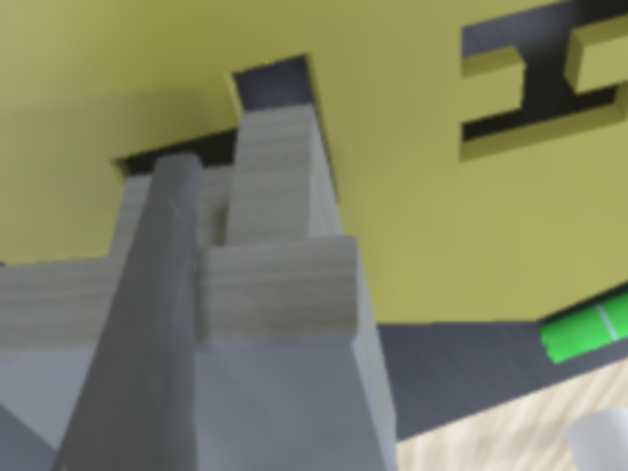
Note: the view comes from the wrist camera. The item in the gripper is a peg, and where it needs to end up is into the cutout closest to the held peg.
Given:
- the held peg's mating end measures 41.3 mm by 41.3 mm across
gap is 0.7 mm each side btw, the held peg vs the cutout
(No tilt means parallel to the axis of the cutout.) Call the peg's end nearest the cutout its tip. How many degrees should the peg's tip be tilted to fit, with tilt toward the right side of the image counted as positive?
-12°

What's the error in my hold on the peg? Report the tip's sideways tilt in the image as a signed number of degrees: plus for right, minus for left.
12°

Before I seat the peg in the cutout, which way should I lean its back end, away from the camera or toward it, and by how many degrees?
Toward the camera, by 2 degrees.

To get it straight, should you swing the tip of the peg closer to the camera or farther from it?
farther

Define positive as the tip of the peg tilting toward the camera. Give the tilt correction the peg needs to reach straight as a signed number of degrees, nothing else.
-2

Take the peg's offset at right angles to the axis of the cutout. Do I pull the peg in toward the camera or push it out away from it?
Pull it in toward the camera, 2 mm.

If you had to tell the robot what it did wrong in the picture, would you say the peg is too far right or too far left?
I'd say it's too far right.

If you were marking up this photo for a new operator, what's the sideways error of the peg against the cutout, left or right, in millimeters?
Right, 1 mm

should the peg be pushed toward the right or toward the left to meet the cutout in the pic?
toward the left
